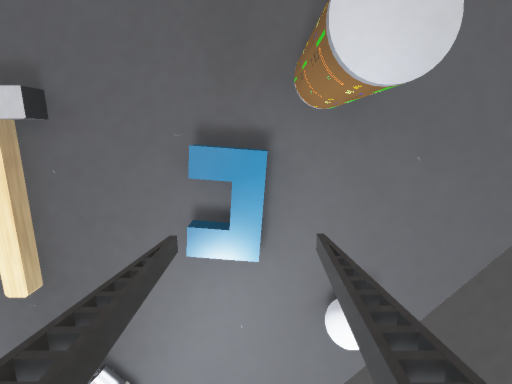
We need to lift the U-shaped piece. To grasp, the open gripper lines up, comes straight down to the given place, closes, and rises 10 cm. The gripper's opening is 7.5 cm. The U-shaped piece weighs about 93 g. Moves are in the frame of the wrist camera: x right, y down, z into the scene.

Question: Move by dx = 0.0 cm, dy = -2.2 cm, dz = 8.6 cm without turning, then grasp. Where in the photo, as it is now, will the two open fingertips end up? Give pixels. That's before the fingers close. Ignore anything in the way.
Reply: [206, 198] and [295, 197]

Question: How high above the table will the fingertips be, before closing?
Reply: 2.8 cm

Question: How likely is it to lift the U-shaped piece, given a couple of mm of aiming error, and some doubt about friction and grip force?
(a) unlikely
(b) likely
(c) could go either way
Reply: a

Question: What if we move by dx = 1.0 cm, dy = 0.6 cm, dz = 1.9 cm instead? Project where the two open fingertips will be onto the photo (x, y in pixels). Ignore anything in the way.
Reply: [202, 247] and [325, 245]

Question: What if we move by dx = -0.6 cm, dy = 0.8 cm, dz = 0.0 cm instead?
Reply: [167, 258] and [305, 256]
